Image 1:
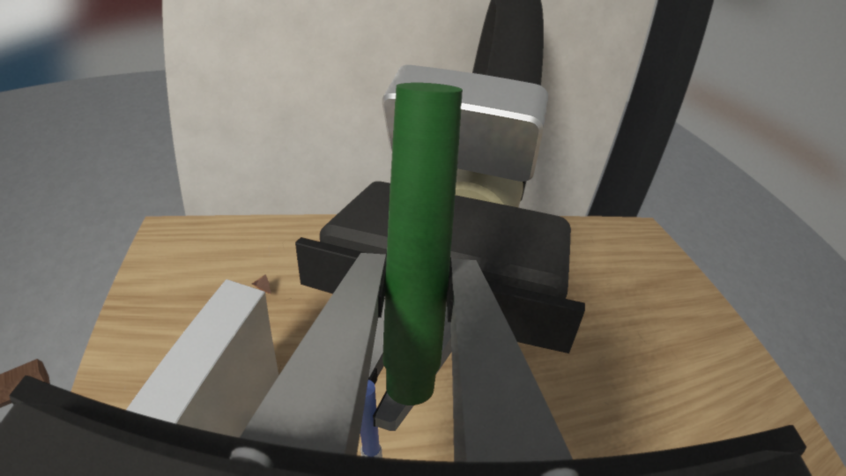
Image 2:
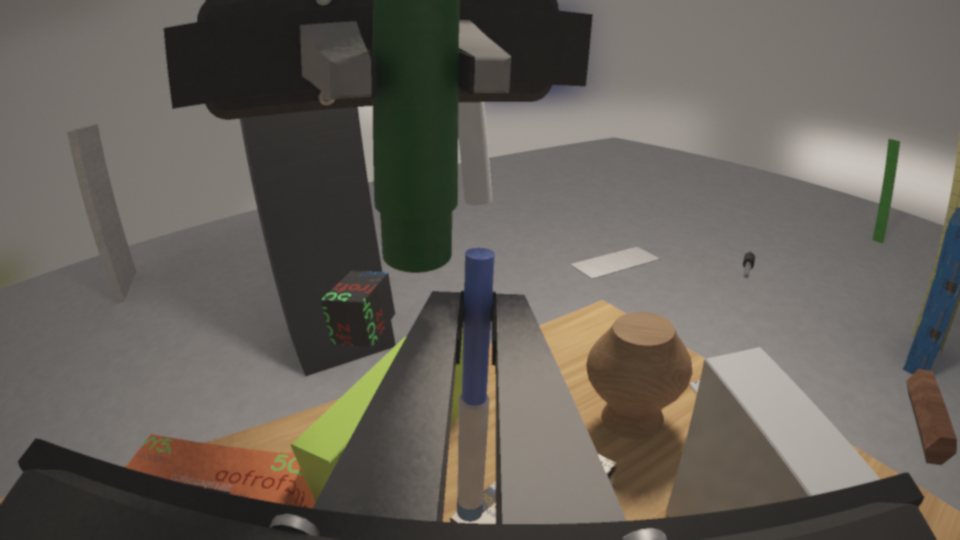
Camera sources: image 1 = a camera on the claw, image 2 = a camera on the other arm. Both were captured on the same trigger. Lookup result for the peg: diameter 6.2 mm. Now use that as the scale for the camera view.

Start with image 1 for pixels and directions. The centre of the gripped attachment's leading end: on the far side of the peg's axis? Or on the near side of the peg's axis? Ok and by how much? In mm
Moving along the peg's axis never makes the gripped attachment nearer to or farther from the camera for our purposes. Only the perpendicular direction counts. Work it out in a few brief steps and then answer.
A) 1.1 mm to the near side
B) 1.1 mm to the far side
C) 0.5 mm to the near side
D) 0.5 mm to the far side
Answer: Image 1: leading end at (410, 387), peg at (364, 387)
Image 2: leading end at (417, 255), peg at (479, 253)
Let g be the gap along the axis, d the offset away from image 1's camera, and s the offset to the right in image 1
s ≈ 13.1 mm
In image 1 it looks -1.3 mm out along the axis: 0.59 g + 0.8 d - 0.07 s = -1.3
In image 2 it looks -0.9 mm out along the axis: 0.92 g - 0.36 d - 0.16 s = -0.9
Solving: g = 0.9 mm, d = -1.1 mm
So: A
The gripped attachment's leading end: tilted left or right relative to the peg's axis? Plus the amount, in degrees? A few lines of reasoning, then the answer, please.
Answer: Leading end at (410, 387)
50 mm back along its center line: (420, 232)
If it were straight, that would be at (414, 244)
The difference has a component of 6.8 px right
At about 4.65 px/mm, that's 6.8 / 4.65 = 1.5 mm
Its tail end leans asin(1.5 / 50) = 2° that way, so its leading end points left
So: 2 degrees left
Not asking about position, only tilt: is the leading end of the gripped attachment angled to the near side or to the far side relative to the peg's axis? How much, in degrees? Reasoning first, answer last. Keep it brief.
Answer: Leading end at (410, 387)
50 mm back along its center line: (420, 232)
If it were straight, that would be at (414, 244)
The difference has a component of 12.5 px to the far side
At about 2.61 px/mm, that's 12.5 / 2.61 = 4.8 mm
Its tail end leans asin(4.8 / 50) = 6° that way, so its leading end points to the near side
So: 6 degrees to the near side
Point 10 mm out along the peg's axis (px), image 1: (362, 366)
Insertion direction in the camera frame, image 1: [-0.03, 0.83, 0.55]
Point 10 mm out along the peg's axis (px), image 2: (481, 207)
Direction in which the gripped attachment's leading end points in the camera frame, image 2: [-0.04, 0.86, 0.51]
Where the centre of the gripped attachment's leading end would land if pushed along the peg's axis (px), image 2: (417, 259)
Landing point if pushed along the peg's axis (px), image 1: (409, 389)
